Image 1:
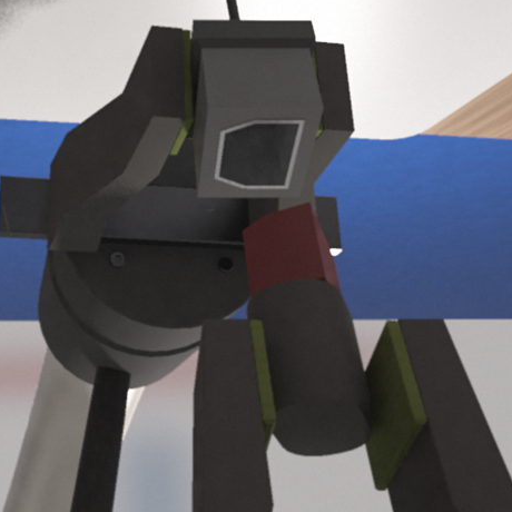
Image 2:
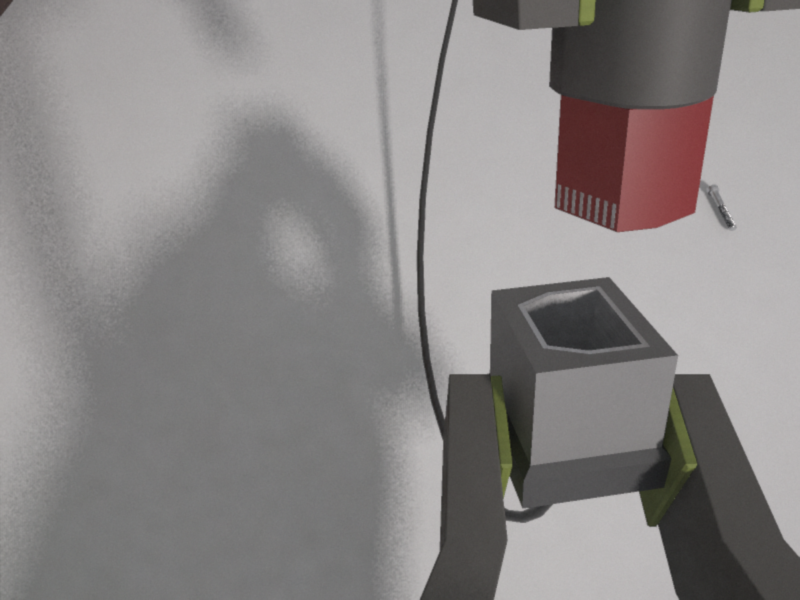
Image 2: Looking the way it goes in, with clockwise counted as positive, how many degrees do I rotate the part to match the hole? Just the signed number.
+25
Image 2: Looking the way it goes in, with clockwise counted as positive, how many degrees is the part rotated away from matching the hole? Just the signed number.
-25
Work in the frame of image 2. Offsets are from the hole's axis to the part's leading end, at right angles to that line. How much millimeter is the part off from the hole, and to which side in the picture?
4.1 mm to the right
